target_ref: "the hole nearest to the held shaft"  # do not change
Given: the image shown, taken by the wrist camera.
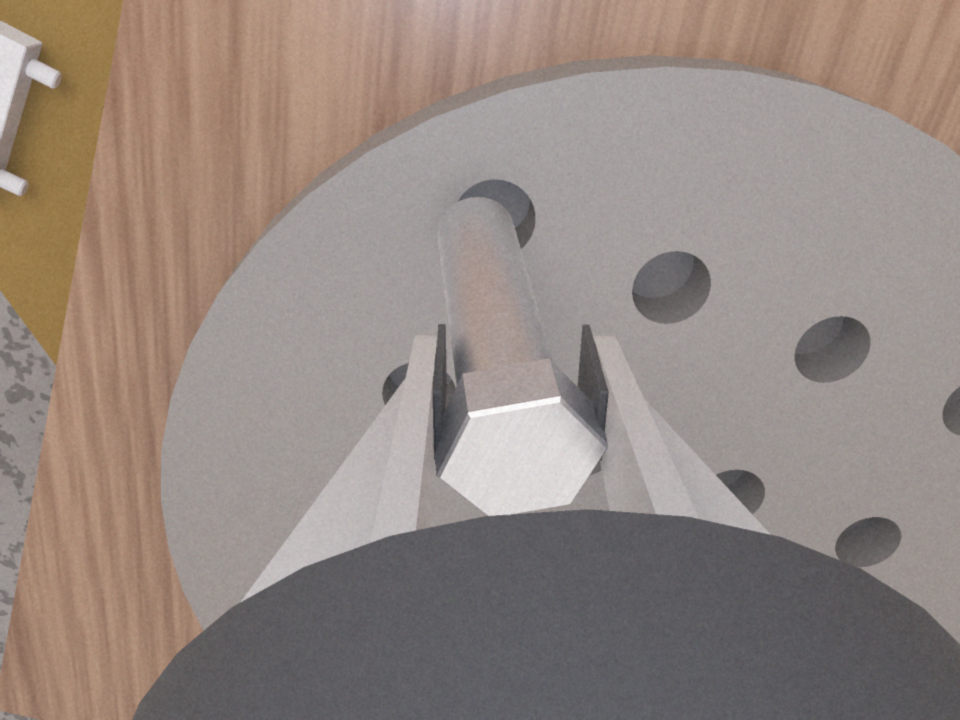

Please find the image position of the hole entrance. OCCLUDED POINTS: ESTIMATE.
(494, 220)
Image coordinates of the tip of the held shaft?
(474, 227)
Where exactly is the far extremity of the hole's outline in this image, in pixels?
(498, 258)
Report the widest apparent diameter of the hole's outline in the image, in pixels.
83
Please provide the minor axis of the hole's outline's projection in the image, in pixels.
79
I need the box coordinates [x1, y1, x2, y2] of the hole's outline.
[453, 179, 535, 259]
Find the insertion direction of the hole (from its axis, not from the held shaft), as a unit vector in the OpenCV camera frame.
[-0.02, -0.47, 0.88]
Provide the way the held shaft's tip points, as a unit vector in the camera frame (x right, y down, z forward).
[-0.10, -0.61, 0.79]
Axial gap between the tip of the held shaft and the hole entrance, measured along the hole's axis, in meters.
0.0035 m
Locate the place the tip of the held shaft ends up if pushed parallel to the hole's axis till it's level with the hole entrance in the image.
(474, 222)
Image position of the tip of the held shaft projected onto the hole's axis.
(495, 225)
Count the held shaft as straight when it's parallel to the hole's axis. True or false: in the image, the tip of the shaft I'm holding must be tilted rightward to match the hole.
True
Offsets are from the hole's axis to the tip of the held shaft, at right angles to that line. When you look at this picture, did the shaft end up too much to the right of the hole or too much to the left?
left
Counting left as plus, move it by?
-4.5 mm
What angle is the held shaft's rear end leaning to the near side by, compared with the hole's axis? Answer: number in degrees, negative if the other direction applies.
-10
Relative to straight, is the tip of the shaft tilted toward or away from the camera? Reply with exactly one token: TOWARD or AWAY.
TOWARD
